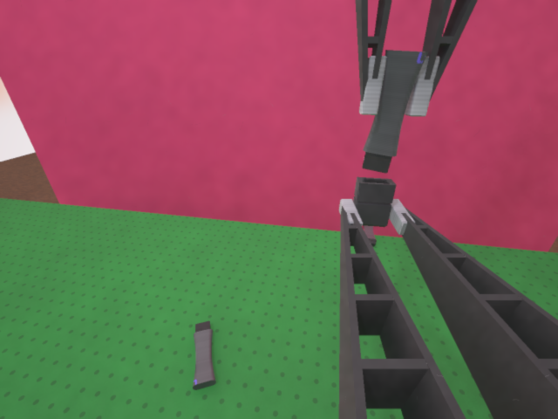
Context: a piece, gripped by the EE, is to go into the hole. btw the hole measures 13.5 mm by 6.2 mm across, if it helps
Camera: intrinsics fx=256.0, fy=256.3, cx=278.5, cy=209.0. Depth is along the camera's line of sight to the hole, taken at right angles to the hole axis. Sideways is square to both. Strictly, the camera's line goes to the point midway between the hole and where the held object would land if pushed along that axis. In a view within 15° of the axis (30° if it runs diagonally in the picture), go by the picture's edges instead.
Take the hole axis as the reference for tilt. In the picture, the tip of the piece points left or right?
left

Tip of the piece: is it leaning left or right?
Left.

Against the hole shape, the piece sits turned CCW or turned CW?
CW

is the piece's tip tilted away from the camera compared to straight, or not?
yes

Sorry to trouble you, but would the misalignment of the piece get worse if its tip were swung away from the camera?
Yes
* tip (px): (374, 169)
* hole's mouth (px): (375, 180)

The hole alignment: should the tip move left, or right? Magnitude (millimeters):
1.4 mm right
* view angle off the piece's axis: 67.5°
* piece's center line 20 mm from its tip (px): (386, 127)

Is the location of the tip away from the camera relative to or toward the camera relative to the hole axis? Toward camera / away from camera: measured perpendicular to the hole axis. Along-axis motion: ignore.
toward
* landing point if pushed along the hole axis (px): (372, 183)
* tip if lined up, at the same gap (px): (378, 167)
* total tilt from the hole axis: 9.5°
